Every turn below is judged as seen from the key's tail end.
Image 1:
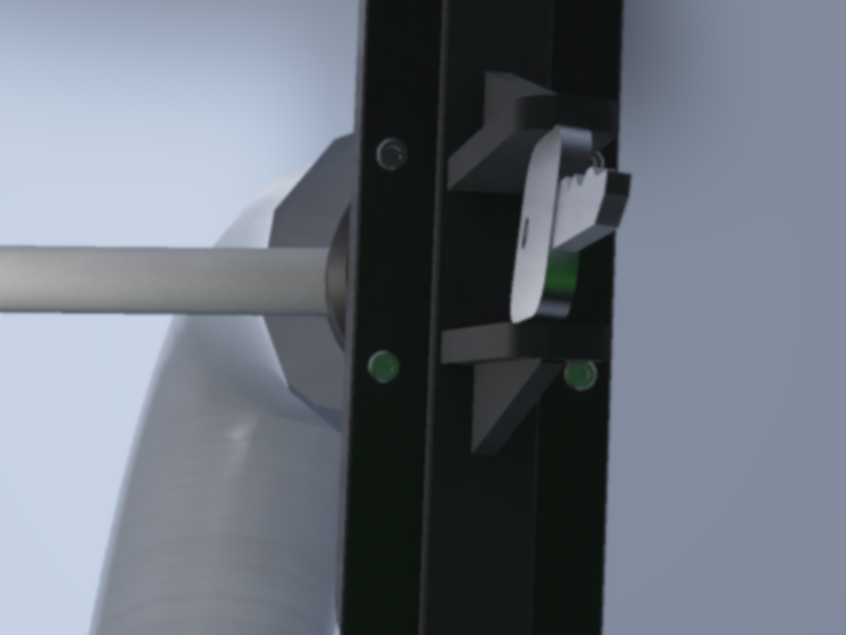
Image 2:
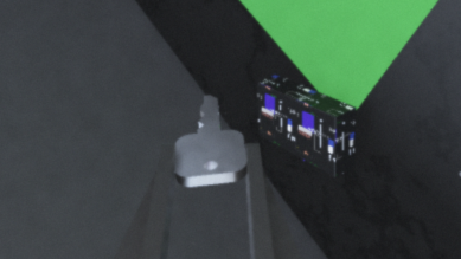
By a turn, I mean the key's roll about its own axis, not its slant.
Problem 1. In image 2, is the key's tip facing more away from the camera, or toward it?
Away
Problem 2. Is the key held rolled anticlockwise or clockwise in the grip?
Anticlockwise
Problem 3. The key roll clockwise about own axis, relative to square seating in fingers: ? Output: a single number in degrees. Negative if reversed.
-5.7
